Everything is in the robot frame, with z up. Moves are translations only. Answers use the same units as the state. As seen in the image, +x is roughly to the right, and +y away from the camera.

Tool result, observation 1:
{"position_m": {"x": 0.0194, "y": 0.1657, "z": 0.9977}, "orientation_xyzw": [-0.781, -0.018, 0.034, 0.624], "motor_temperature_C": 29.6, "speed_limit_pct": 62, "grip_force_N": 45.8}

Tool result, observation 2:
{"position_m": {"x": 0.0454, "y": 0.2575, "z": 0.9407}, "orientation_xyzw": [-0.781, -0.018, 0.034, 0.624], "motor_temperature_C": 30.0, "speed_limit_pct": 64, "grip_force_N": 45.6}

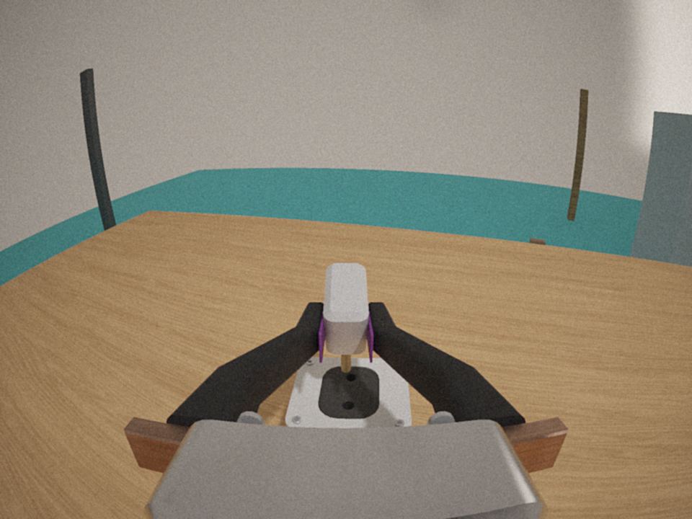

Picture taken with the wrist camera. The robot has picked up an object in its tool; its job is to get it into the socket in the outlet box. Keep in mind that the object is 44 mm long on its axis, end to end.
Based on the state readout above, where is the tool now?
{"x": 0.0454, "y": 0.2575, "z": 0.9407}

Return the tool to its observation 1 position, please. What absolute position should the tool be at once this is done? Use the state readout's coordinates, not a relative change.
{"x": 0.0194, "y": 0.1657, "z": 0.9977}

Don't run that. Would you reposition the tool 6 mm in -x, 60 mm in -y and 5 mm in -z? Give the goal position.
{"x": 0.0394, "y": 0.1975, "z": 0.9357}

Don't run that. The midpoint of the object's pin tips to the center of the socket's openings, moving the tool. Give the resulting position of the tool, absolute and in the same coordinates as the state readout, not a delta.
{"x": 0.0472, "y": 0.2495, "z": 0.9227}

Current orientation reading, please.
[-0.781, -0.018, 0.034, 0.624]
